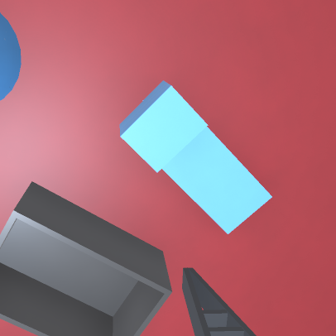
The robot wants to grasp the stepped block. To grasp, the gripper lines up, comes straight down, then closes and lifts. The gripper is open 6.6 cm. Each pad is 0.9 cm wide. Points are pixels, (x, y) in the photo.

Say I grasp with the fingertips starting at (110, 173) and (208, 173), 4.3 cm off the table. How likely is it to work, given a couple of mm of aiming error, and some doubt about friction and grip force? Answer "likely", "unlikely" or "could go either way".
unlikely
